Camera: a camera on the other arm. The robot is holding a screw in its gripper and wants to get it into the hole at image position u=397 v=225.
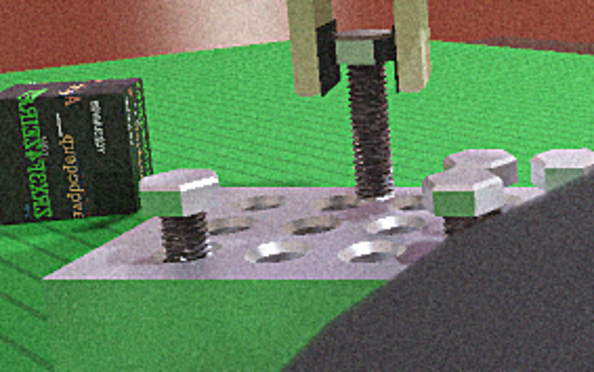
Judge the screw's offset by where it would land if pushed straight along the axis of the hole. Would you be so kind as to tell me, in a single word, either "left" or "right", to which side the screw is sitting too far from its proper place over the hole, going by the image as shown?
left
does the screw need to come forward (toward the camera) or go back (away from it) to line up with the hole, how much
forward, 14 mm
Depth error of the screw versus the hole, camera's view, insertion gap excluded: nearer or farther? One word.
farther
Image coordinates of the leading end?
(375,196)
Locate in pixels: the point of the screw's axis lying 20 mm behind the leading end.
(369,120)
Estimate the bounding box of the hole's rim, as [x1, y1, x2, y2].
[374, 218, 419, 232]
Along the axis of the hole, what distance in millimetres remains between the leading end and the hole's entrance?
4 mm
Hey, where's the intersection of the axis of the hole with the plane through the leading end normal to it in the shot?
(396,210)
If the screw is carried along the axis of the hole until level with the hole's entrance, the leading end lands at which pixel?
(376,210)
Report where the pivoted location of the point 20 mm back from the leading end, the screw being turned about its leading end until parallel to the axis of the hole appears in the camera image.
(370,120)
